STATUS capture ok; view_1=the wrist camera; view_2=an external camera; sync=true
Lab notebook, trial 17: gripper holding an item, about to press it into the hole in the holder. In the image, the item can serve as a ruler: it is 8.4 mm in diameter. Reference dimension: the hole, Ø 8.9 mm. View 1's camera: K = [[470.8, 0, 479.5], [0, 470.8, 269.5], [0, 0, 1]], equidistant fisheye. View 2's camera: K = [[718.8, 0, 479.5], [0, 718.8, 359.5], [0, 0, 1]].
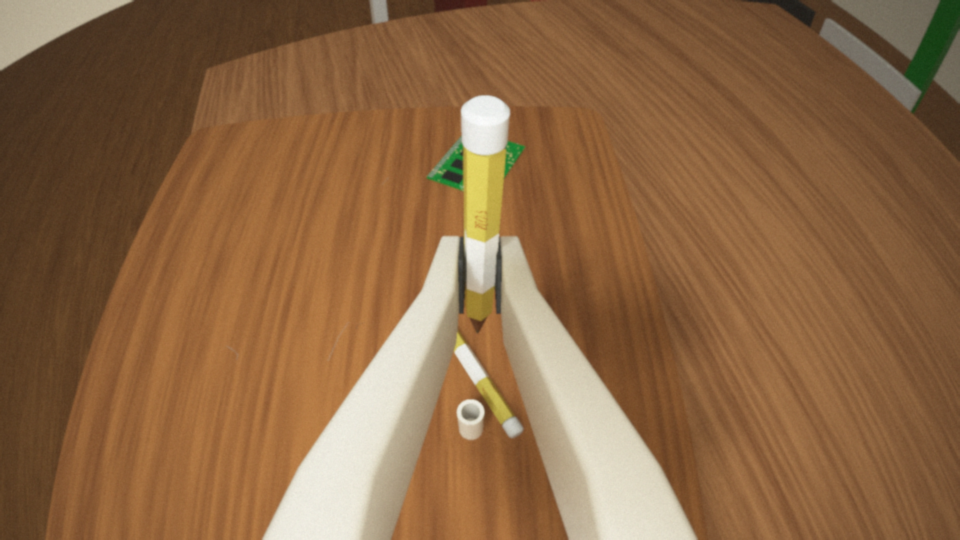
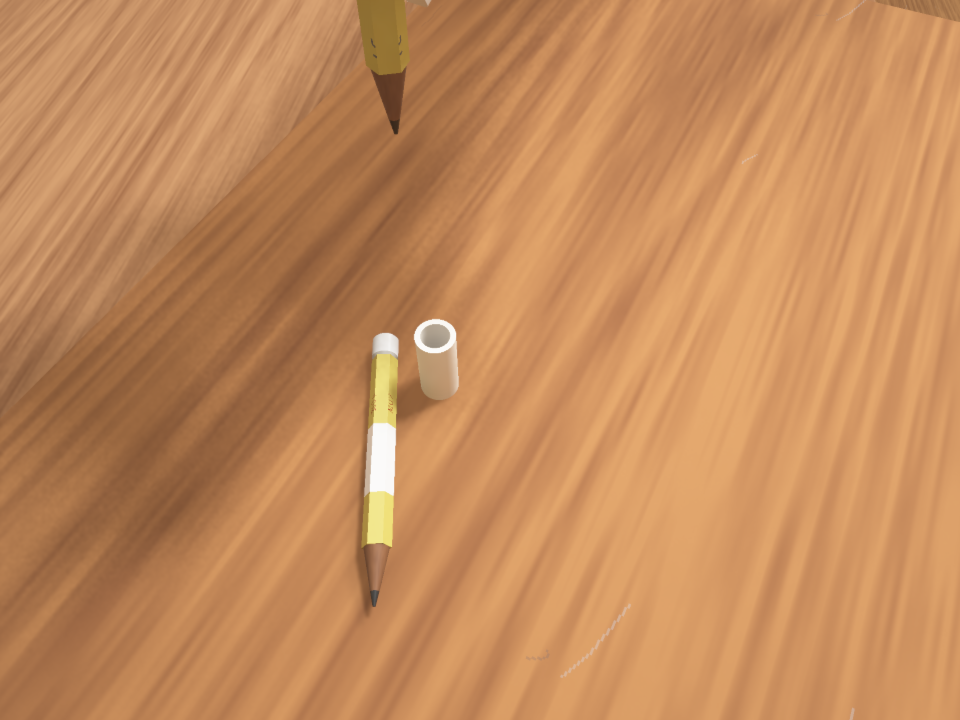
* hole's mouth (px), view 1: [470, 412]
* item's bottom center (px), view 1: [477, 332]
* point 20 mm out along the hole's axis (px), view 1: [469, 397]
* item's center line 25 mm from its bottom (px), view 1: [479, 292]
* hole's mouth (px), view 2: [435, 336]
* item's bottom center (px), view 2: [396, 133]
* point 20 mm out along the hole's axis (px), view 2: [430, 292]
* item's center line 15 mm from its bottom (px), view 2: [388, 67]
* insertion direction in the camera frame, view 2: [0.01, 0.56, 0.83]
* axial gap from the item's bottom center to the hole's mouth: 72.6 mm
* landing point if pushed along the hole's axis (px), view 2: [421, 338]
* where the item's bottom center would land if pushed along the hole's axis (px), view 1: [477, 406]
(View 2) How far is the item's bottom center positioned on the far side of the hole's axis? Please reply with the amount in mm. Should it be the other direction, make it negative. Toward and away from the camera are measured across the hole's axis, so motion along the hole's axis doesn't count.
-0.3
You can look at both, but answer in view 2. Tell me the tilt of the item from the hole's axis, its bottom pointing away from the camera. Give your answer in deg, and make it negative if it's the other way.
-2
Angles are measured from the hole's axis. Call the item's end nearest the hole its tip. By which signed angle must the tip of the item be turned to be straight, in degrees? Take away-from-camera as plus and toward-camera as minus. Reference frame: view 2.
+2°
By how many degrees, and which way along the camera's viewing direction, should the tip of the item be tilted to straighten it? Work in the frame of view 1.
2° toward the camera
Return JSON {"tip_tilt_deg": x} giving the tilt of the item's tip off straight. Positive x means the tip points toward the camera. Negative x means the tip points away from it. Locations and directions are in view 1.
{"tip_tilt_deg": -2}
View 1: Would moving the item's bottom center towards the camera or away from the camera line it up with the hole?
towards
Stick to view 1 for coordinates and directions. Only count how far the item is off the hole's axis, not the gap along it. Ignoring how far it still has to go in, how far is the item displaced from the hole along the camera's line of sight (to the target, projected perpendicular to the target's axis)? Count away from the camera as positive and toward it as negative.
+2.5 mm
